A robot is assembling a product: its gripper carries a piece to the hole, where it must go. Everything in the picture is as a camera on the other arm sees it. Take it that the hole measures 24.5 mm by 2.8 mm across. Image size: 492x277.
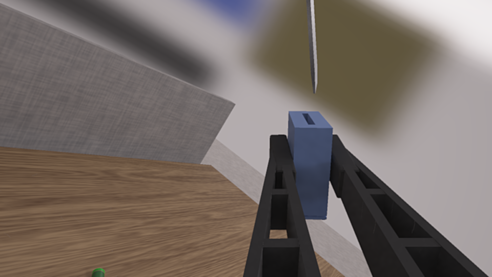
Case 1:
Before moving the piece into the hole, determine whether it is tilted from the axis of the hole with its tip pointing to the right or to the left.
right
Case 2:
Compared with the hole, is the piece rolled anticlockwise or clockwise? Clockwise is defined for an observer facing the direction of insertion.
clockwise
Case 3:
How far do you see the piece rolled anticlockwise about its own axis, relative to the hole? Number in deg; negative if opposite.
-10
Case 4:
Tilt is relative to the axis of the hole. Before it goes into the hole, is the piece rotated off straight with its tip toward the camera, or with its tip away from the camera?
It's rotated with its tip away from the camera.
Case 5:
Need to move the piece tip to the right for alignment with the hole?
no
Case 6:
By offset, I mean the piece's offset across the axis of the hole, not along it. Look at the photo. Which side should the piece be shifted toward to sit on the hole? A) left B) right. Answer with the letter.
A
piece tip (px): [315, 88]
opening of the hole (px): [308, 118]
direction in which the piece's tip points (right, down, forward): [0.13, 0.94, 0.33]
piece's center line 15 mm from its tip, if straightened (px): [317, 50]
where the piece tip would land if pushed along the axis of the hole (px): [313, 118]
